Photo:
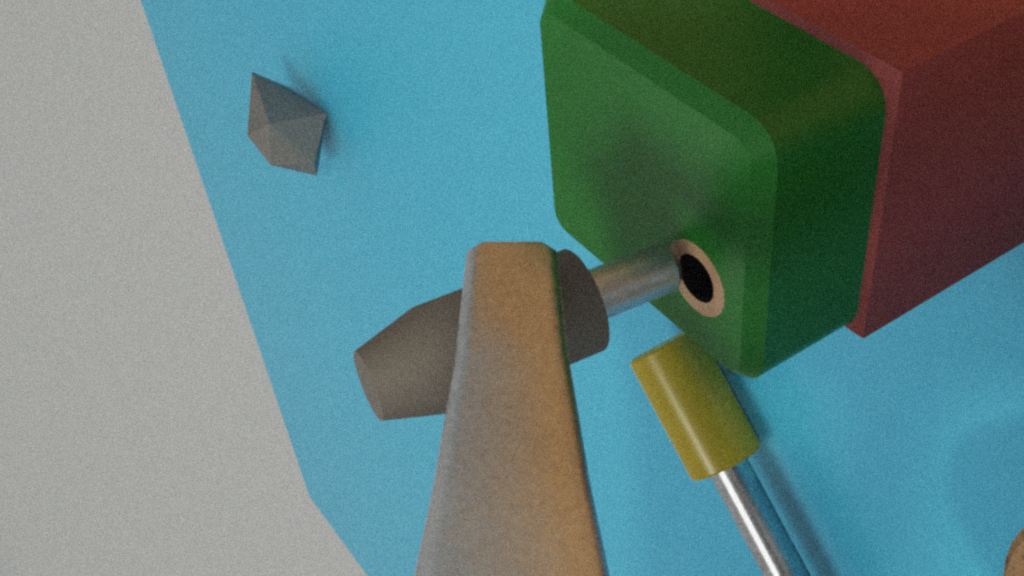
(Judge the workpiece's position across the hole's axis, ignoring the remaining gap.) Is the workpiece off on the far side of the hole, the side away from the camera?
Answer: Yes
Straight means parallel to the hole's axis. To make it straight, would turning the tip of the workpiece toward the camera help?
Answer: No
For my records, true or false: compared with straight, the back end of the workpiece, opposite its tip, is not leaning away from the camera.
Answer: False
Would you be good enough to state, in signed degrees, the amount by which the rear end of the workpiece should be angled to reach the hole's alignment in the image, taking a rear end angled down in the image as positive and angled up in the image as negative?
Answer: +6°
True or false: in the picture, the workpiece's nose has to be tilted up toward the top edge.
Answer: True
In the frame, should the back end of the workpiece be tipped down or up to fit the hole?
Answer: down
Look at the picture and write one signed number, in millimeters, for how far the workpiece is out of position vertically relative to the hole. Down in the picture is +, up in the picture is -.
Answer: -2.5 mm
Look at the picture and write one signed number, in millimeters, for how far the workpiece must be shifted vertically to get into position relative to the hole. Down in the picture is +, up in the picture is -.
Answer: +2.5 mm
